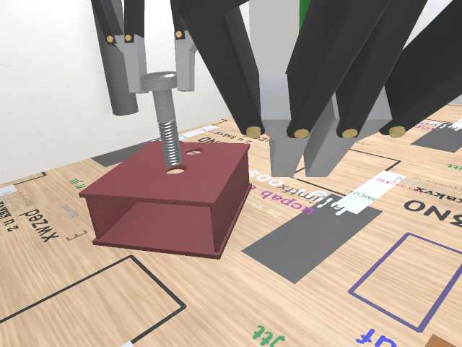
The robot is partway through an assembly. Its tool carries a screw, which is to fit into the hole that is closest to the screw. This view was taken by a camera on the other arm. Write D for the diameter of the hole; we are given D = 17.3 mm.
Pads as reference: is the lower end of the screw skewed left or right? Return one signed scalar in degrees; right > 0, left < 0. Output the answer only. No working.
+0.9
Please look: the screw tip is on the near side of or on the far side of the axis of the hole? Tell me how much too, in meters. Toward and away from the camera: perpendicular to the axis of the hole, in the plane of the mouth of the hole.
Unclear from this view: probably between 0.004 m to the near side and 0.006 m to the far side. I'd look again from closer, or from another side.
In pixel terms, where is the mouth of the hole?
[174, 169]
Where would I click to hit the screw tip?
[173, 163]
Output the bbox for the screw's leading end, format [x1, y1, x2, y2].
[165, 159, 181, 166]
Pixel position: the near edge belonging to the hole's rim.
[175, 172]
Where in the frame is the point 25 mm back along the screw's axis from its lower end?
[169, 136]
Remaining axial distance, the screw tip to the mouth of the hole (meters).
0.006 m
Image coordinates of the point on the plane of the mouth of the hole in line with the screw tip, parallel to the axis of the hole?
[174, 169]
